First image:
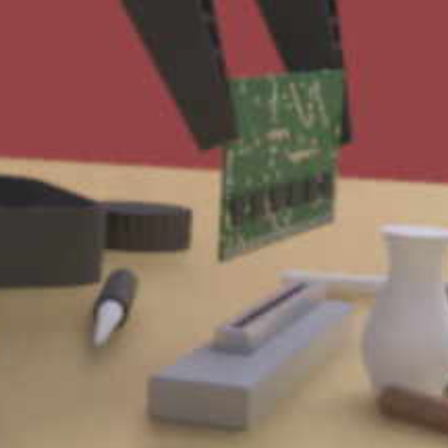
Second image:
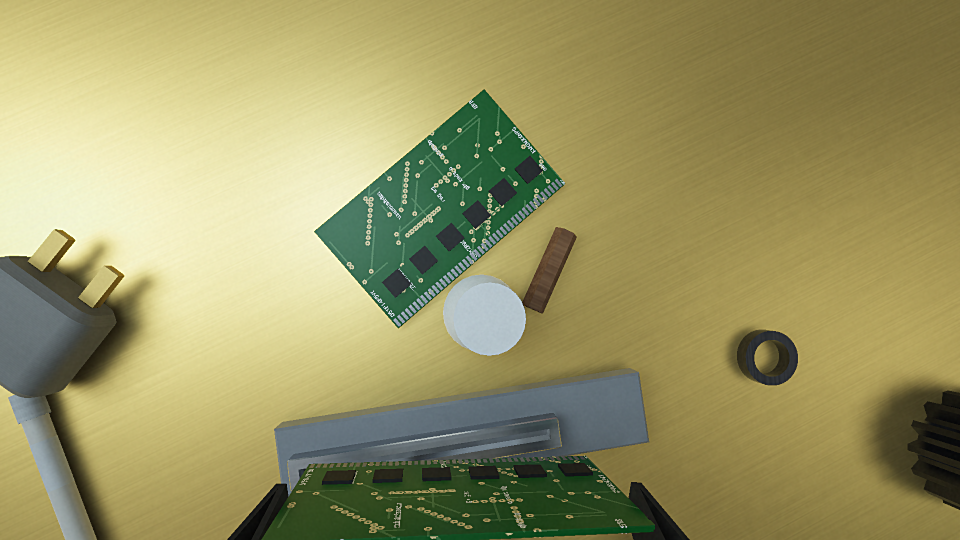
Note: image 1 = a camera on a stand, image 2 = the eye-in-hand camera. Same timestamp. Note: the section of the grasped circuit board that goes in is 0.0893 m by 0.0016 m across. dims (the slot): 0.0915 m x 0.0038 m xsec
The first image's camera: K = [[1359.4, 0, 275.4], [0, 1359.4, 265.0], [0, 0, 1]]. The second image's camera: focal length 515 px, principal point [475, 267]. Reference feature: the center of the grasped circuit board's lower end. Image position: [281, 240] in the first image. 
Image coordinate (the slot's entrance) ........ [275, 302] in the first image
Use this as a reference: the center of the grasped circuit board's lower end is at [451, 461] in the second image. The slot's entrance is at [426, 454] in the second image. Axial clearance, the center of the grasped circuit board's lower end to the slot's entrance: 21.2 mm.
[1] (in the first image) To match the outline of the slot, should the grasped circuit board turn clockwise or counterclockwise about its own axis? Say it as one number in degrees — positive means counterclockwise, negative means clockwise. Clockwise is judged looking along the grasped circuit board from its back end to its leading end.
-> 8
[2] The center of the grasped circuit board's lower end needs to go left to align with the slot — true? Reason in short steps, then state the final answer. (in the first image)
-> Leading end at [281, 240], slot at [275, 302]
Gap along the axis ≈ 21.2 mm
Pushed straight in, it lands at [277, 308]
Its miss has a component of 2.4 px right
Scale that way ≈ 3.19 px/mm
Offset = 2.4 / 3.19 = 0.8 mm
Final answer: yes
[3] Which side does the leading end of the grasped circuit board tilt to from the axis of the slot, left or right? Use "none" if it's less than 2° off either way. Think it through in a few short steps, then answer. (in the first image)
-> Leading end at [281, 240]
50 mm back along its center line: [290, 76]
If it were straight, that would be at [292, 76]
The difference has a component of 1.5 px left
At about 3.32 px/mm, that's 1.5 / 3.32 = 0.5 mm
Its back end leans asin(0.5 / 50) = 1° that way, so its leading end points right
Final answer: none
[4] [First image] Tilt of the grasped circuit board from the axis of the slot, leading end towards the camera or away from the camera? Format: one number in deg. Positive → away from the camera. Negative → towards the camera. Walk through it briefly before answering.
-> If it were straight, the grasped circuit board would be seen about 83° from end-on
It's seen about 80° from end-on
Its back end leans 83 - 80 = 3° towards the camera, so its leading end points away from the camera
Final answer: 3
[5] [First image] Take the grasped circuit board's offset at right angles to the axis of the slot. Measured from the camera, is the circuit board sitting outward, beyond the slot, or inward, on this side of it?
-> Inward
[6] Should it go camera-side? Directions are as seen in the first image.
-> No.
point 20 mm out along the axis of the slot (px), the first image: [279, 240]
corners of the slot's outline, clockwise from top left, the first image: [229, 326], [302, 282], [312, 283], [241, 328]
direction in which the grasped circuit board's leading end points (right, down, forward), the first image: [-0.05, 0.98, 0.19]
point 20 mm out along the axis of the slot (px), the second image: [424, 474]
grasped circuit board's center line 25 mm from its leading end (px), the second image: [457, 492]
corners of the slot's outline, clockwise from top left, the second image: [298, 469], [548, 429], [550, 439], [300, 480]
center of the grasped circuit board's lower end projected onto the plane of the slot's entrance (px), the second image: [450, 441]
